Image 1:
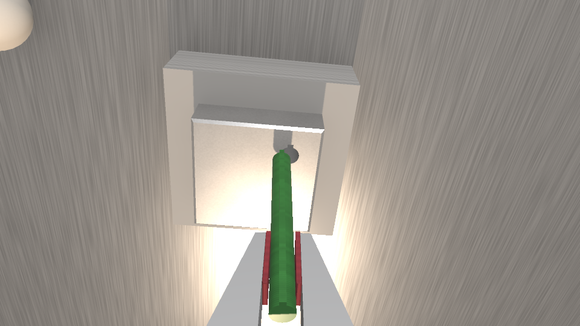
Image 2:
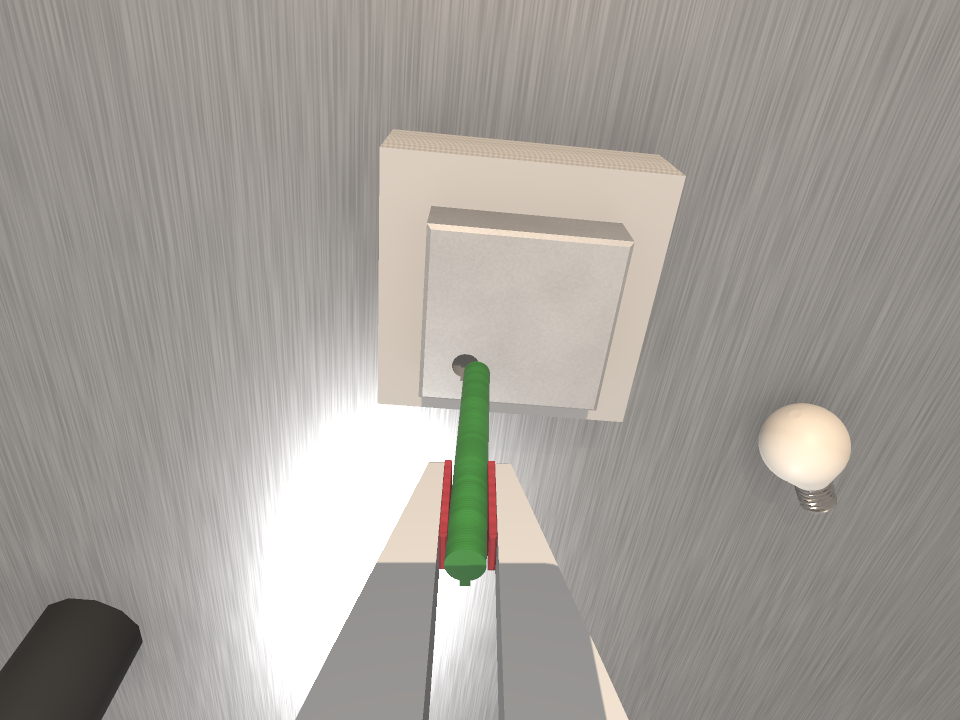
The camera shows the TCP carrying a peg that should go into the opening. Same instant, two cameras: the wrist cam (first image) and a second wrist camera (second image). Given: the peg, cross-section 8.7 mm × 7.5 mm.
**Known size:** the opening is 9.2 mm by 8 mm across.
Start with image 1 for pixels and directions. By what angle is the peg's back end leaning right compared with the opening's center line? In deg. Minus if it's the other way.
1
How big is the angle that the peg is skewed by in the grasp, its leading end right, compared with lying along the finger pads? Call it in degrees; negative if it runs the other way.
-1
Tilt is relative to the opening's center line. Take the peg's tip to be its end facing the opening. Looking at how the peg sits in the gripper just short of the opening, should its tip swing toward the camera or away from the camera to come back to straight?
Its tip should swing 4° away from the camera.
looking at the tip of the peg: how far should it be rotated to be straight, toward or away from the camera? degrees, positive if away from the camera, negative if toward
+4°
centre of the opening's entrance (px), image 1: (289, 155)
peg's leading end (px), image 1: (281, 159)
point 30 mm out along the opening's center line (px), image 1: (289, 196)
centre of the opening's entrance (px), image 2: (465, 366)
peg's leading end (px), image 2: (476, 373)
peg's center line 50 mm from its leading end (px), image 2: (470, 481)
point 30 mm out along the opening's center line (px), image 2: (462, 427)
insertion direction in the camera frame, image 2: [0.00, -0.50, 0.87]
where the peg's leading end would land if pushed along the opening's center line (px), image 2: (476, 366)
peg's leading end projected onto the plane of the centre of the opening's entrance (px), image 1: (281, 155)
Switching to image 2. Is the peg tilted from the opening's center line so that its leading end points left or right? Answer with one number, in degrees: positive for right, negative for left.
1
